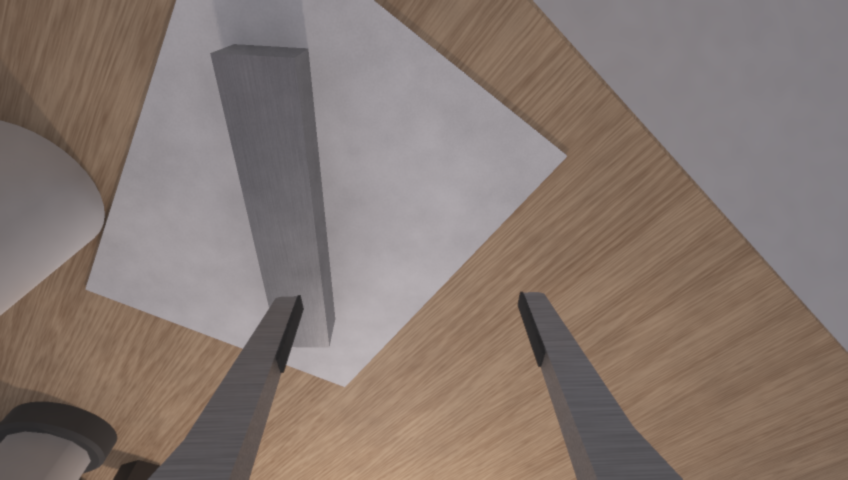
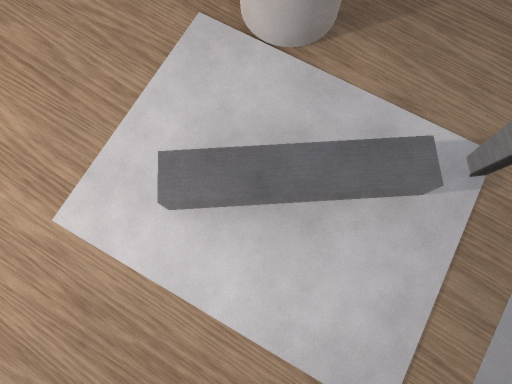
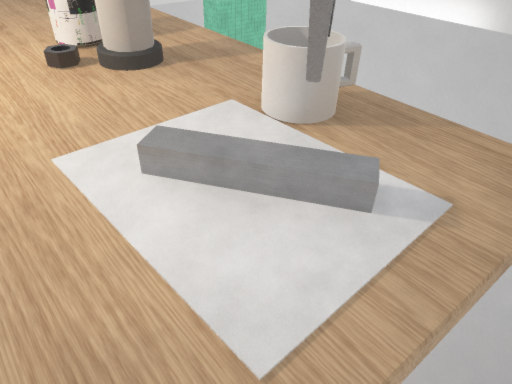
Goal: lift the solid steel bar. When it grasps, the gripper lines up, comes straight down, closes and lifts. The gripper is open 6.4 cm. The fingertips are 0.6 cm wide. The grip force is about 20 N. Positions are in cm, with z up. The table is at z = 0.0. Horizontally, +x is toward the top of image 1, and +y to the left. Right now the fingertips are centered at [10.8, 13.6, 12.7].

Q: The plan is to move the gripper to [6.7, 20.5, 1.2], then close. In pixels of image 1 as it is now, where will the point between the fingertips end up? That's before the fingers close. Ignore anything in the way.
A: [294, 221]

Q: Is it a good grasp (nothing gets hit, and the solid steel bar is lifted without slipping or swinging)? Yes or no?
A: Yes

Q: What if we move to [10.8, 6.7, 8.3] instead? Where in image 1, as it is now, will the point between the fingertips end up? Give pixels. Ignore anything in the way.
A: [584, 220]

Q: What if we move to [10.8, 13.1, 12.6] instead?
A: [426, 298]

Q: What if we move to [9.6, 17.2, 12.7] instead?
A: [296, 332]

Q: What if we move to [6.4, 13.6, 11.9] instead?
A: [413, 371]
